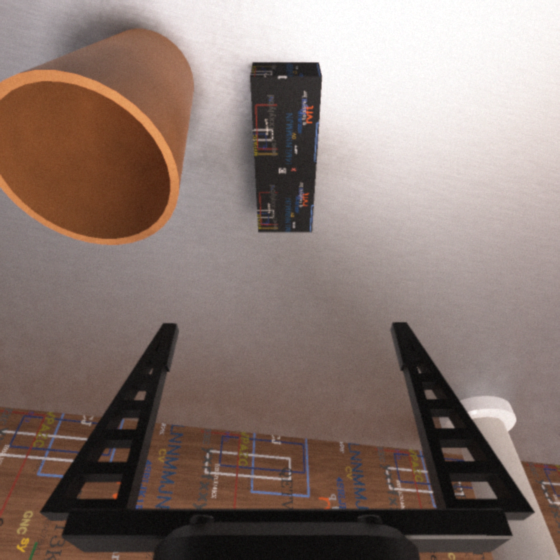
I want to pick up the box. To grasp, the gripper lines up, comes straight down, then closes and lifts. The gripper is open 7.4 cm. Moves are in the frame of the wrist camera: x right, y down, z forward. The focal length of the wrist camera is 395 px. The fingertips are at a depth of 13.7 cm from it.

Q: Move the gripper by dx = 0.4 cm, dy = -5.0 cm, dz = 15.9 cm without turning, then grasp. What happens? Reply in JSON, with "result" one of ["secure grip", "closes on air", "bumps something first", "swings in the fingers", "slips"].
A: {"result": "closes on air"}

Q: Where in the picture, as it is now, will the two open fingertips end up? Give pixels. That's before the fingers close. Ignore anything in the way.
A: (237, 234) and (336, 234)

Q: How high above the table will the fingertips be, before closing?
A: 1.8 cm
